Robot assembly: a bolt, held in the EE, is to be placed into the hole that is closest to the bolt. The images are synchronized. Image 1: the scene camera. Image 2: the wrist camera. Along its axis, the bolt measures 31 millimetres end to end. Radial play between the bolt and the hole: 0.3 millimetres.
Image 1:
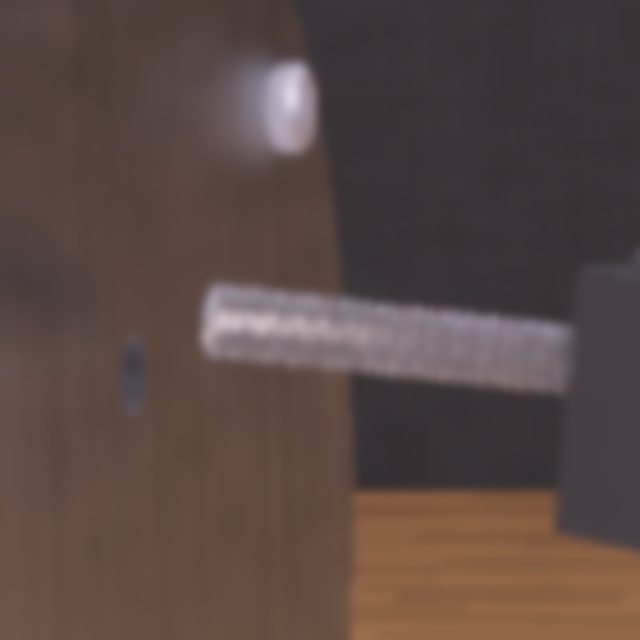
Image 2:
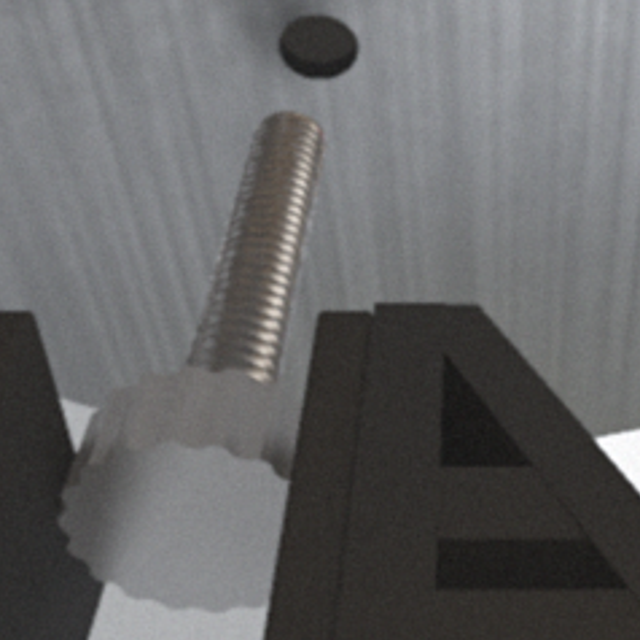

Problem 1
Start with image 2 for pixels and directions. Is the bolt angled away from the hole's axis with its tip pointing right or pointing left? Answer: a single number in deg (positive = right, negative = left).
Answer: 5
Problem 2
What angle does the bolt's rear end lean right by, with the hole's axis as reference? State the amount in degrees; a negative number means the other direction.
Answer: -5
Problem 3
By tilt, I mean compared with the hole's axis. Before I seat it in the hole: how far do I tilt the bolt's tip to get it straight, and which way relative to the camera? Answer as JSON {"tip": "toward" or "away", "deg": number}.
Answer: {"tip": "toward", "deg": 6}
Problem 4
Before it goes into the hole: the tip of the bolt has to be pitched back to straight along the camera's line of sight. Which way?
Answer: Toward the lens
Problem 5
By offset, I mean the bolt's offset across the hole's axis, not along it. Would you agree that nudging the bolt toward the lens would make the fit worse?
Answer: No
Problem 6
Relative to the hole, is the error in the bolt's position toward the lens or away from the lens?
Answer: Away from the lens
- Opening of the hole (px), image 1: [133, 374]
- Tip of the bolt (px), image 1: [213, 320]
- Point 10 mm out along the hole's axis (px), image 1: [269, 375]
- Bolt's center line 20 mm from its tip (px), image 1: [494, 351]
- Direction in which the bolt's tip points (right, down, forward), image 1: [-0.95, -0.11, 0.30]
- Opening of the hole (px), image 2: [318, 48]
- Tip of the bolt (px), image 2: [290, 139]
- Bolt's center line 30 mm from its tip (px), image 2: [200, 509]
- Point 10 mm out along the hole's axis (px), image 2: [313, 141]
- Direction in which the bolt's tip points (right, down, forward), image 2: [0.00, -0.56, 0.83]
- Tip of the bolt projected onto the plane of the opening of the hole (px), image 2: [294, 91]
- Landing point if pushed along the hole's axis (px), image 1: [141, 320]
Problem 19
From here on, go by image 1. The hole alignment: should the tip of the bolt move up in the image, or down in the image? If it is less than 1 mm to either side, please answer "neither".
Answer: Down
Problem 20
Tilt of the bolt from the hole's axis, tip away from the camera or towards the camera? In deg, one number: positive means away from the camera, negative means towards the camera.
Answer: -5
